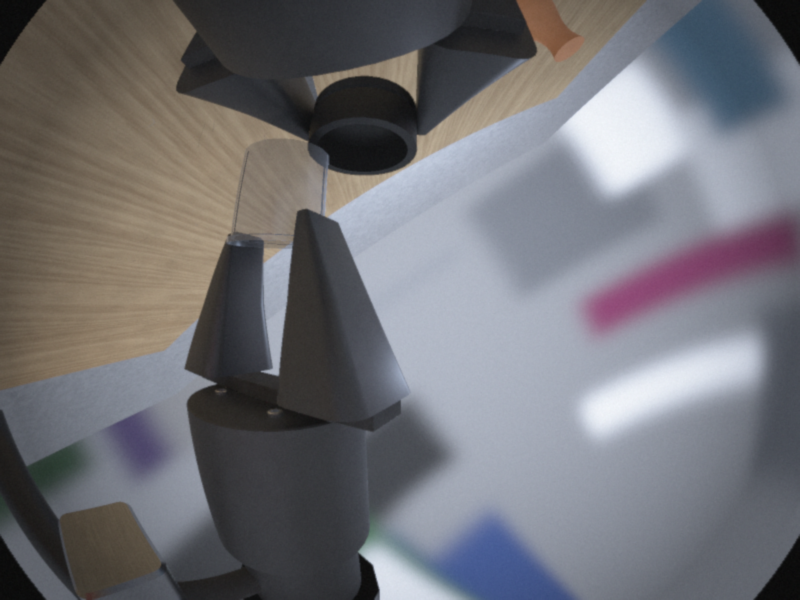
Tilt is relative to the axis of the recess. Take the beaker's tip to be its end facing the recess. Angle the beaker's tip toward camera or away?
away
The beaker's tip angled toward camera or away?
toward
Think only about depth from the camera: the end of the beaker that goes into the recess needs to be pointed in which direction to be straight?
Away from the camera
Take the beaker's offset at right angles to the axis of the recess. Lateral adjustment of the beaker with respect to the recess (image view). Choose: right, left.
Right
